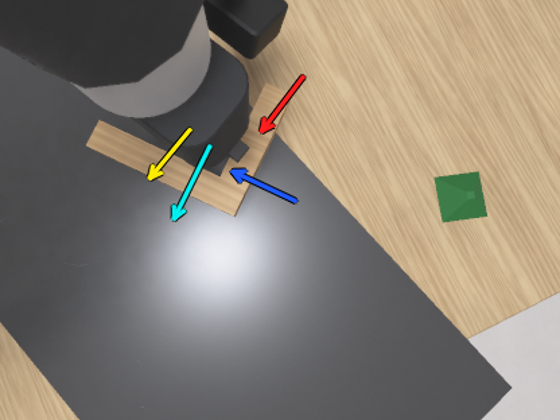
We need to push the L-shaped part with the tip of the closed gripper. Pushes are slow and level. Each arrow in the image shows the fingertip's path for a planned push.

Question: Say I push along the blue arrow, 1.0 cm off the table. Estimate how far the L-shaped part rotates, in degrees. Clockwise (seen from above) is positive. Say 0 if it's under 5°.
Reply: 0
